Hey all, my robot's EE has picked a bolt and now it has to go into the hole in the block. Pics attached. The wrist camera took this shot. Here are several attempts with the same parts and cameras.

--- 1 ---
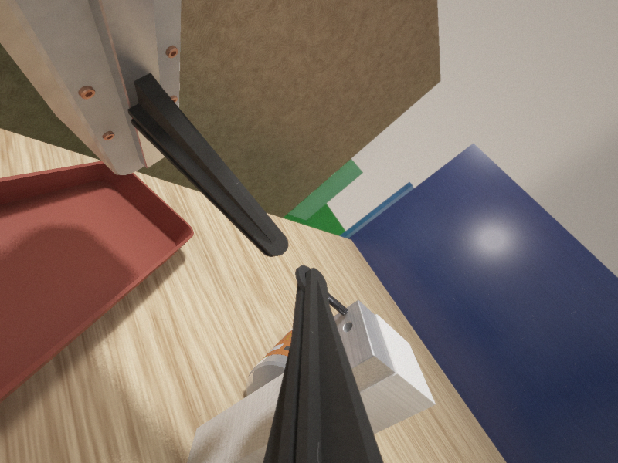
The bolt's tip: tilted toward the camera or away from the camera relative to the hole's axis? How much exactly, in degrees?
0°

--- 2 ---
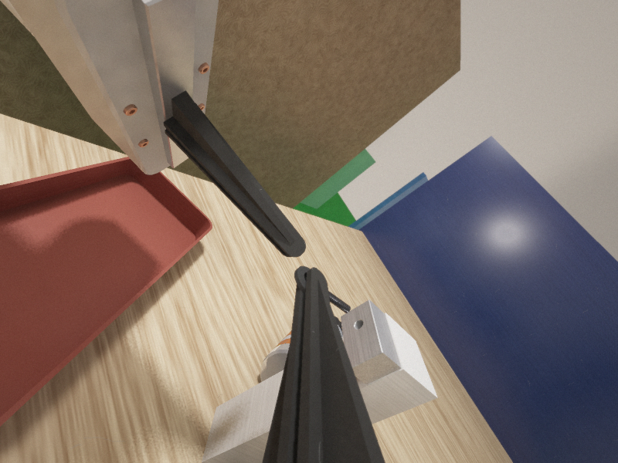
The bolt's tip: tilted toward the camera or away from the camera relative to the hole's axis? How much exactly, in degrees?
2° toward
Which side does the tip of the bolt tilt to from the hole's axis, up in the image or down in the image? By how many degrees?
4° up

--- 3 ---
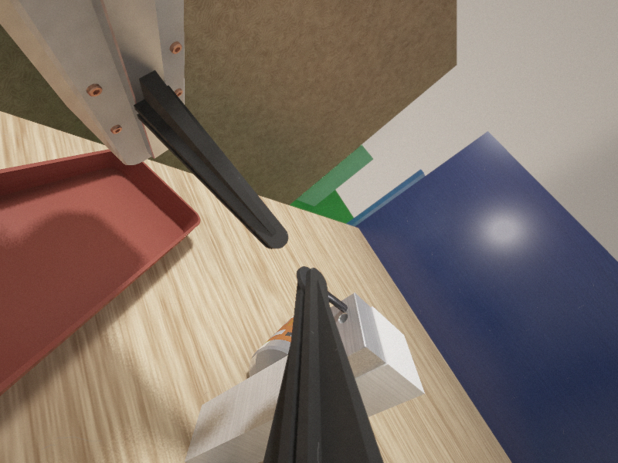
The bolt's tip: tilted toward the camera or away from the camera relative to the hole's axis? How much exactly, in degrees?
5° away
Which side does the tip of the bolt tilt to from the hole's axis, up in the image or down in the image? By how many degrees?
3° up

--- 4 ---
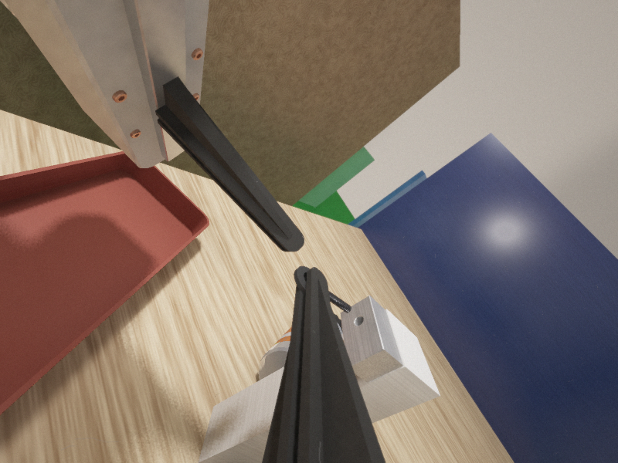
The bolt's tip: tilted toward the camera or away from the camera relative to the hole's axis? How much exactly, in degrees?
3° toward
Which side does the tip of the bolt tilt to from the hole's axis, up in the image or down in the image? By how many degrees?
5° up

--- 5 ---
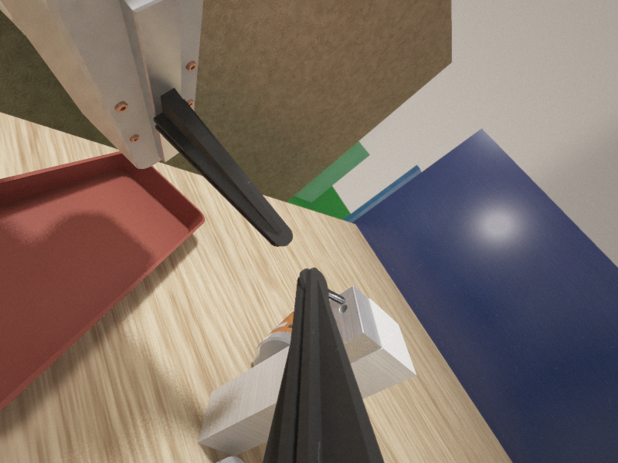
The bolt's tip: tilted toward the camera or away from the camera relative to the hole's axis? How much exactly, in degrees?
18° away
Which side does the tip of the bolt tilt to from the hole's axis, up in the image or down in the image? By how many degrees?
7° up

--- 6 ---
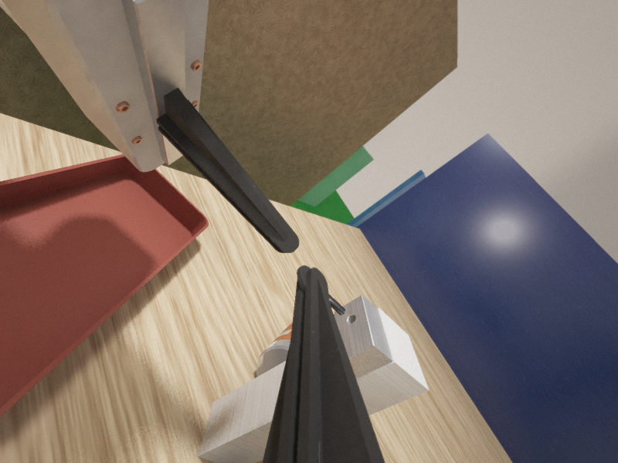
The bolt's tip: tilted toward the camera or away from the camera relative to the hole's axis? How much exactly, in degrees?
4° away

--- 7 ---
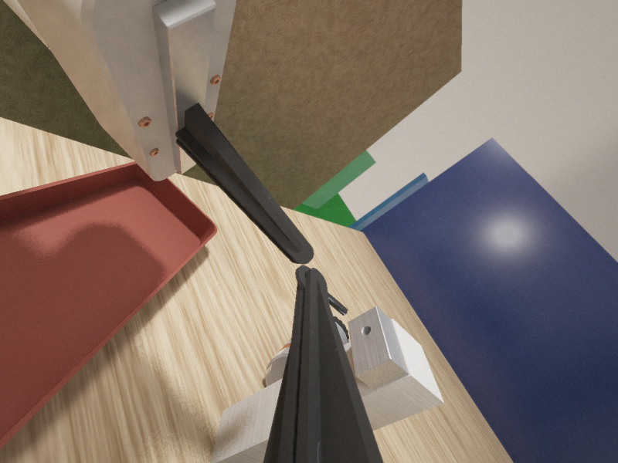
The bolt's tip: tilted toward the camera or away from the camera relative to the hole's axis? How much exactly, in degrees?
0°
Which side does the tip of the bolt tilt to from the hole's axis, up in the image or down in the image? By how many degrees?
0°
